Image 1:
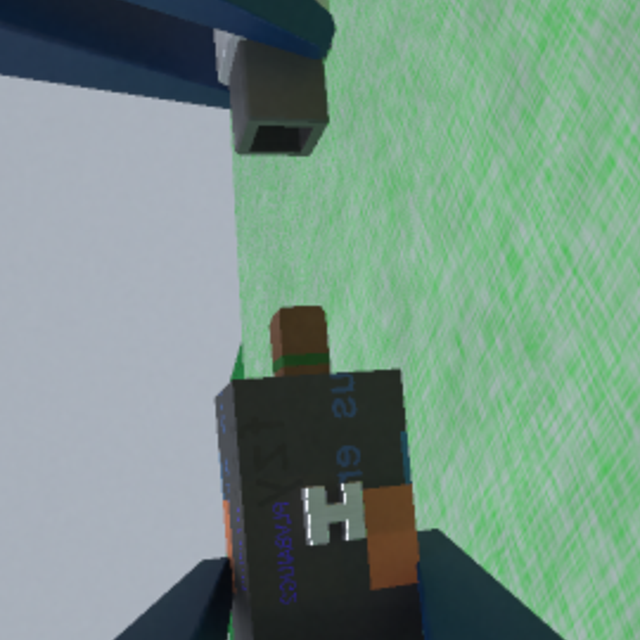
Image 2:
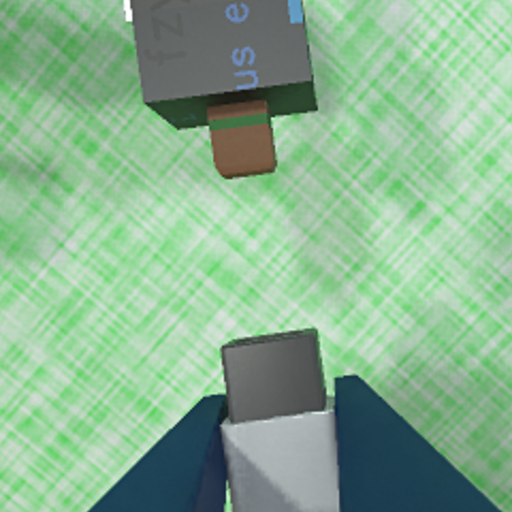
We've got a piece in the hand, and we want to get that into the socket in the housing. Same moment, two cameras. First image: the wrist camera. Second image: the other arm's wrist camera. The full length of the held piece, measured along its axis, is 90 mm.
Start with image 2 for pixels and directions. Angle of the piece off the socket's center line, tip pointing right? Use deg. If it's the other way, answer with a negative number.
0
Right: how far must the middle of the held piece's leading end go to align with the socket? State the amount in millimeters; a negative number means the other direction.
0.0
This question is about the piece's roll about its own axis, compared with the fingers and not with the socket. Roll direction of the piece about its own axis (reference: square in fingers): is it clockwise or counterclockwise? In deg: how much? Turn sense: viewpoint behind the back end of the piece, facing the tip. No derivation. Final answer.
clockwise, 17°
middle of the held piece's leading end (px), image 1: (296, 311)
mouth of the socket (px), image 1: (280, 139)
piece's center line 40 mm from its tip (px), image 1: (320, 592)
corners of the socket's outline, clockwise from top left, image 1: (258, 125), (314, 127), (300, 152), (249, 151)
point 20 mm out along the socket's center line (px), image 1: (292, 273)
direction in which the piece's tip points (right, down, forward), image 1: [-0.10, -0.99, 0.08]
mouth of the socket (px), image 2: (270, 336)
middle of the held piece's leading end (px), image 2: (248, 174)
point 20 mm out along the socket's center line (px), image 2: (252, 208)
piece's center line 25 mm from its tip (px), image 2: (226, 15)
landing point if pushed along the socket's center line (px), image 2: (270, 336)
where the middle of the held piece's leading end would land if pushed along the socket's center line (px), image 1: (280, 139)
